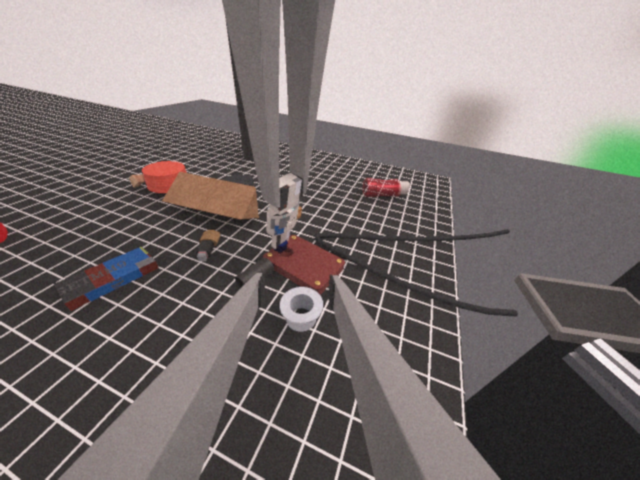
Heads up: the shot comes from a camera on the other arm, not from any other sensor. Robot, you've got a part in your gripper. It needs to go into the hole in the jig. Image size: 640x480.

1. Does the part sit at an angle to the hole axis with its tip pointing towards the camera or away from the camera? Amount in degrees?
away, 9°
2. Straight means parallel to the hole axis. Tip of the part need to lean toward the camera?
Yes
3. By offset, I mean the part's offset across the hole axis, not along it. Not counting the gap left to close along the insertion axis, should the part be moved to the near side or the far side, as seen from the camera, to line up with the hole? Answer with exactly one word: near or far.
near
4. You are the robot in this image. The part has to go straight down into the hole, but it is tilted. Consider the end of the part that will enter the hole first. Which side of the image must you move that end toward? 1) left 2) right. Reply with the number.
2
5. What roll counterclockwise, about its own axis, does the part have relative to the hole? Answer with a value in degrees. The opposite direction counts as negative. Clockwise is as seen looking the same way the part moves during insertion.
-2
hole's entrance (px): (285, 251)
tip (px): (279, 247)
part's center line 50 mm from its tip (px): (283, 208)
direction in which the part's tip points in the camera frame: [-0.20, 0.66, 0.72]
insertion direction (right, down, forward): [-0.08, 0.77, 0.63]
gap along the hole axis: 3 mm
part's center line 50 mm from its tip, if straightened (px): (277, 202)
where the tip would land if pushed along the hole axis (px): (279, 249)
